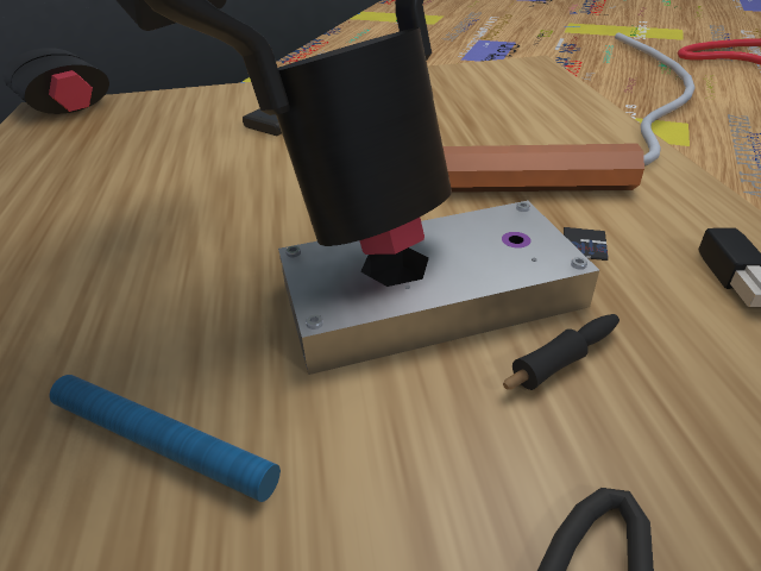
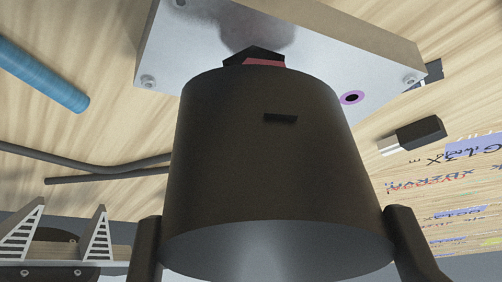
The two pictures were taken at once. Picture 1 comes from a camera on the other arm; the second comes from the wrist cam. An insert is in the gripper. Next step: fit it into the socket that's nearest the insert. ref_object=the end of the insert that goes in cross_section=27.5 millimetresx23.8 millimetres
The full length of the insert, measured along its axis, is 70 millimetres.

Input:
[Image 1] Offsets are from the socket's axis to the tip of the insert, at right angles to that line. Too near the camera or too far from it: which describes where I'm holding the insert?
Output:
Too far from it.

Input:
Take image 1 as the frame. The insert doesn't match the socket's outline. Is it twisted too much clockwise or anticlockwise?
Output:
anticlockwise

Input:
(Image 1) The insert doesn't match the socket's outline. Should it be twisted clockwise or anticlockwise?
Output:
clockwise

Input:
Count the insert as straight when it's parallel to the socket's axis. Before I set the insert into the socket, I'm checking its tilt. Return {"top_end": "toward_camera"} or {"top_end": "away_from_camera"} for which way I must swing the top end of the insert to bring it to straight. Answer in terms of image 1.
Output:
{"top_end": "toward_camera"}

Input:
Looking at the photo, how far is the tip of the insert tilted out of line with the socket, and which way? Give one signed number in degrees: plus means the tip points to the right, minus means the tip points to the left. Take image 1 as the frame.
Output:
12.1°

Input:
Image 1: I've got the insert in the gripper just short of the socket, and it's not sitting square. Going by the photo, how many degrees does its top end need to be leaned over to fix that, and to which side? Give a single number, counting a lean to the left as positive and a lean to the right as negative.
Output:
-12.1°
